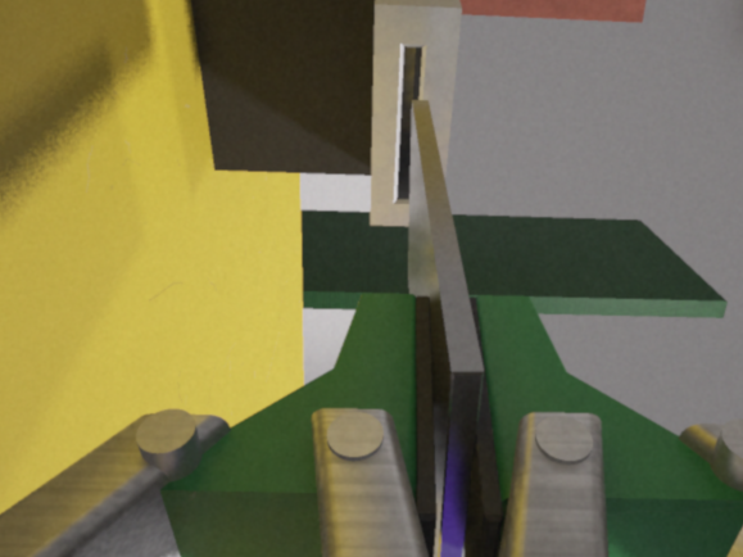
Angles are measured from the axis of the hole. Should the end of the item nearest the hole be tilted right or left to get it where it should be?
right
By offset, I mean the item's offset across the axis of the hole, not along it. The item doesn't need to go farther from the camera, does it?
Yes, it does.
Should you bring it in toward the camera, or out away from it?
Out away from it
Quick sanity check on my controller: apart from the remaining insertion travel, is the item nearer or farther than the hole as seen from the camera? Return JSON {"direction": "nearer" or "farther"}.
{"direction": "nearer"}
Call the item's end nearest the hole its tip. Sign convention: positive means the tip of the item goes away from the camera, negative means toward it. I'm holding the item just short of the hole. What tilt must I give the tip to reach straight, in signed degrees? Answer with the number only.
-3.0
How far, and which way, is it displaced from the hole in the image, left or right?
0.9 mm right
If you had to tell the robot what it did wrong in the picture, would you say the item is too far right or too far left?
I'd say it's too far right.
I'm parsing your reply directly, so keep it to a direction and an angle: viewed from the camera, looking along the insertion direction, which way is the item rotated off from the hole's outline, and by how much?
counterclockwise 1.8°
